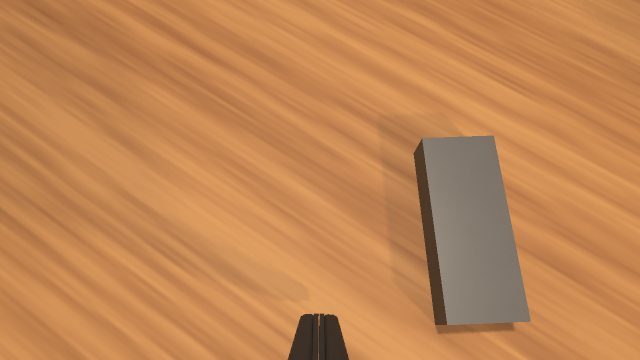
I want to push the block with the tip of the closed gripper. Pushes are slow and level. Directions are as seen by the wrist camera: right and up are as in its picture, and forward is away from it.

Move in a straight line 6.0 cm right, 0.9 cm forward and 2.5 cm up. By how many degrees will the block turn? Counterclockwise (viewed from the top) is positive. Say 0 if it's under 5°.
38

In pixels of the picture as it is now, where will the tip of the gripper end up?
(493, 237)
